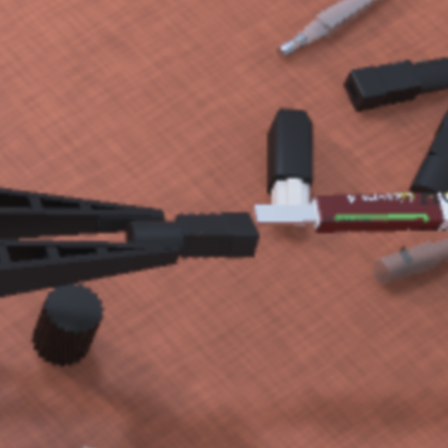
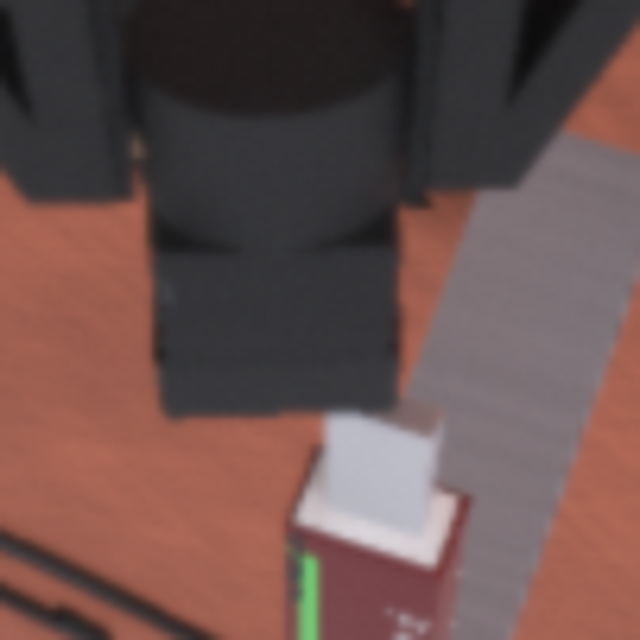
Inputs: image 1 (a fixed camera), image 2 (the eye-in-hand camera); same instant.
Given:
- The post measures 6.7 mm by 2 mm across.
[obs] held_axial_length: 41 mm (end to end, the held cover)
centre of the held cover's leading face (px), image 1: (251, 234)
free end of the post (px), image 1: (255, 215)
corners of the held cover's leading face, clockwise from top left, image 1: (249, 211), (260, 234), (254, 258), (243, 234)
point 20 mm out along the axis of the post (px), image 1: (196, 216)
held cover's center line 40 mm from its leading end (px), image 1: (133, 237)
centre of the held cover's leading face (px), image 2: (277, 343)
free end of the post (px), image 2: (384, 407)
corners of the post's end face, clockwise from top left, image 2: (337, 374), (443, 409), (432, 439), (326, 404)
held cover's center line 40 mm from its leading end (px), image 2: (268, 43)
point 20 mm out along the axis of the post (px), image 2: (392, 282)
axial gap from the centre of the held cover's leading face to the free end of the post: 2 mm
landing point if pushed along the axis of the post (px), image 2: (277, 356)
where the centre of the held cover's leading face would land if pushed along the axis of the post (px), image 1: (258, 234)
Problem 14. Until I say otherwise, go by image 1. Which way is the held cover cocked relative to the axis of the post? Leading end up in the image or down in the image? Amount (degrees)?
0 degrees
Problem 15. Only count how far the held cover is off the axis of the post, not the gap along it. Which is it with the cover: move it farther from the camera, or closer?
Move it farther from the camera, 3 mm.
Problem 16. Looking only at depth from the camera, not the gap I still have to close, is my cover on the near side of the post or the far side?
It's on the near side.
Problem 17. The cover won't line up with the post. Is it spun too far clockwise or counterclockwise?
It's spun 21° too far counterclockwise.
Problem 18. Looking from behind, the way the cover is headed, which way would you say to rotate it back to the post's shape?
Clockwise.
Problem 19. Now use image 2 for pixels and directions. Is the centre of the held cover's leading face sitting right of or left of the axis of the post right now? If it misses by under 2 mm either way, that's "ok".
left
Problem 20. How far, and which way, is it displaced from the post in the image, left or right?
6 mm left
